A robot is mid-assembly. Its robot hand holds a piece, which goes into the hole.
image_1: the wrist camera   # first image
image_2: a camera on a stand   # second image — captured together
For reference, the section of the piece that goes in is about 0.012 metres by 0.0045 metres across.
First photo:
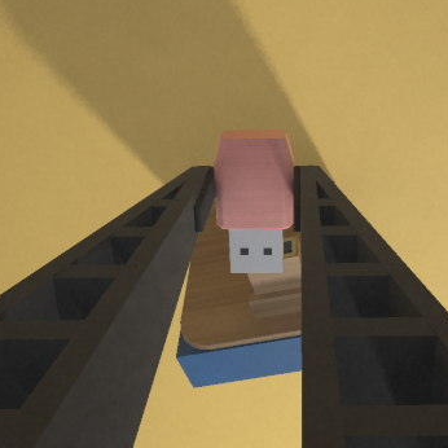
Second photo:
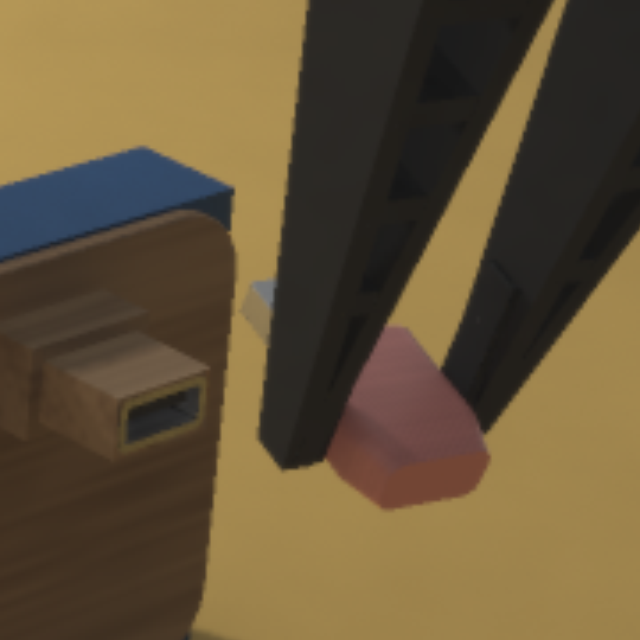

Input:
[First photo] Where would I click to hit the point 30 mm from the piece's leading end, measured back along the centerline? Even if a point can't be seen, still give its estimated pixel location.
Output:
(253, 145)
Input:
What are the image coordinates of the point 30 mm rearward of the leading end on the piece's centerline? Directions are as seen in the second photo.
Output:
(422, 464)
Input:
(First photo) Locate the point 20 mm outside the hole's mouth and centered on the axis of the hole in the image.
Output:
(253, 199)
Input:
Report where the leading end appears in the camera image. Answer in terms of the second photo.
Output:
(287, 289)
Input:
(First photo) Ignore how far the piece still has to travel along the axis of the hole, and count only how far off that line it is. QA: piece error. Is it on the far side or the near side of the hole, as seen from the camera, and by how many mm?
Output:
Near side, 23.2 mm
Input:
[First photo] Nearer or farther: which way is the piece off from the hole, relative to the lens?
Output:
Nearer
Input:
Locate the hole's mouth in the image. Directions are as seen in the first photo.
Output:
(271, 250)
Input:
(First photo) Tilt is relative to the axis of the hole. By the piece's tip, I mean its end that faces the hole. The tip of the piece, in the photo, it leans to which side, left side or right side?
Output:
left
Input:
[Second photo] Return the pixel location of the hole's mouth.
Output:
(162, 414)
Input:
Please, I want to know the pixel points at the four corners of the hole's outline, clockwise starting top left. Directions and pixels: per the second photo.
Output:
(127, 408), (200, 384), (197, 419), (124, 445)
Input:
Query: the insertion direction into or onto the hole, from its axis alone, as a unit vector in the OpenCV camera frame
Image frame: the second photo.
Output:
[-0.70, -0.41, 0.58]
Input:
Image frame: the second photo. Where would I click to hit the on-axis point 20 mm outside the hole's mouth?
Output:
(282, 475)
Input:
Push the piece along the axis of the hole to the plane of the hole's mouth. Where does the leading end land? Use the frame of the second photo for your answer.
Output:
(171, 234)
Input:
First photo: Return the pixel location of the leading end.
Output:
(257, 268)
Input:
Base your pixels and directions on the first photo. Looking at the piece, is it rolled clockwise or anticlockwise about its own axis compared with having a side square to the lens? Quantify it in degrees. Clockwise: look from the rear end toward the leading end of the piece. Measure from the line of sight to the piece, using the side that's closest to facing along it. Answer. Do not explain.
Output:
Clockwise, 4.9°
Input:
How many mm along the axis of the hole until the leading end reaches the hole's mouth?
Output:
19.0 mm
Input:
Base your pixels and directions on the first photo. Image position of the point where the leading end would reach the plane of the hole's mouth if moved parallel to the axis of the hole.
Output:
(276, 318)
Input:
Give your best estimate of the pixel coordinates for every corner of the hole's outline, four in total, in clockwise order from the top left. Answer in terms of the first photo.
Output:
(250, 247), (292, 240), (292, 252), (250, 260)
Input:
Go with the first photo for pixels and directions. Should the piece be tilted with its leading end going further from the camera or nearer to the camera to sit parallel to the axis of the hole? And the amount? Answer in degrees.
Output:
Further, 14.7°
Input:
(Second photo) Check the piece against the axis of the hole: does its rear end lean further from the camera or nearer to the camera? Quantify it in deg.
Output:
Nearer, 0.8°
